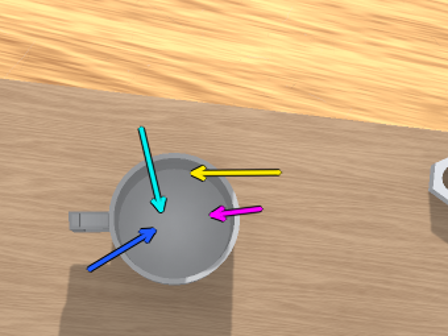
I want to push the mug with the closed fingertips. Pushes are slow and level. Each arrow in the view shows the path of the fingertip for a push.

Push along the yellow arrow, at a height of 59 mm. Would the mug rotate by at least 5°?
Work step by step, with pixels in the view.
The push goes from (278, 172) to (193, 173).
In the view, it goes mostly left.
The center of mass is at (166, 222).
The push's line passes above the center of mass.
Pushing left, above the center of mass, turns it counterclockwise.
Answer: Yes.
